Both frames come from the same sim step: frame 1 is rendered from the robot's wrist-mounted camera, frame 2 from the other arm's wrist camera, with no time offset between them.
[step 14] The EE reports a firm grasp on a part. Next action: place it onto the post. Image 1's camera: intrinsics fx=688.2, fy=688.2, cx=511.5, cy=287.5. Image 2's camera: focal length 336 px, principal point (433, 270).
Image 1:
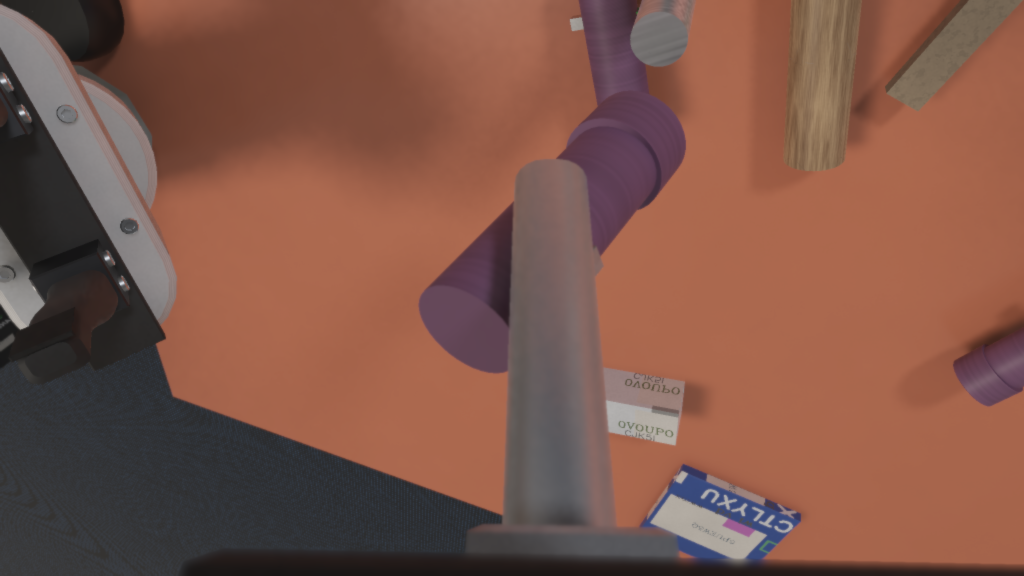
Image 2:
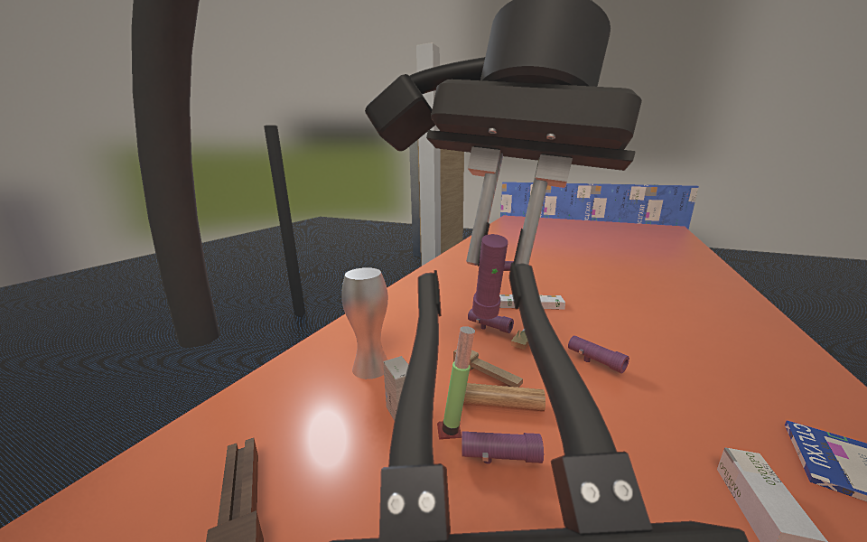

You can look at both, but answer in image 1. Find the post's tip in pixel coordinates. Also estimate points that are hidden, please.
(658, 40)
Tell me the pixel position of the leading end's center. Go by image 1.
(638, 137)
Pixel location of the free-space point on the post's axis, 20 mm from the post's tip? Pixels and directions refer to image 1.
(645, 89)
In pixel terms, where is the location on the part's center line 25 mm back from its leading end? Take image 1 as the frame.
(576, 207)
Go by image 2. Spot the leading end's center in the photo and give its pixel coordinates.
(485, 310)
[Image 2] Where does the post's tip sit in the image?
(467, 330)
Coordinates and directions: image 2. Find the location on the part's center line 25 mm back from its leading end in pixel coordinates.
(489, 282)
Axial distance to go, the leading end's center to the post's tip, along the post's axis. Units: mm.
19 mm
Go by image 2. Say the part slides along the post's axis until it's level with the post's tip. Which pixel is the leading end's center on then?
(481, 333)
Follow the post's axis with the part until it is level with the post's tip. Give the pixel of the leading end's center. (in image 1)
(651, 87)
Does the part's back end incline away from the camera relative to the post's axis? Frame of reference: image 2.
No
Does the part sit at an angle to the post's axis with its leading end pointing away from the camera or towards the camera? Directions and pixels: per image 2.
Away
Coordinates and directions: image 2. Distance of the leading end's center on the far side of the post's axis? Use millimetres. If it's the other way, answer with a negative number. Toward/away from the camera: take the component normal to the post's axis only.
-2
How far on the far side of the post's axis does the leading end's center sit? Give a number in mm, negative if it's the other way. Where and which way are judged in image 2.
-2
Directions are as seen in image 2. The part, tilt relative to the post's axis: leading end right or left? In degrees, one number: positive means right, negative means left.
3
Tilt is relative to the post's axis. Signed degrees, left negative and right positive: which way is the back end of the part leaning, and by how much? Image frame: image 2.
-3°
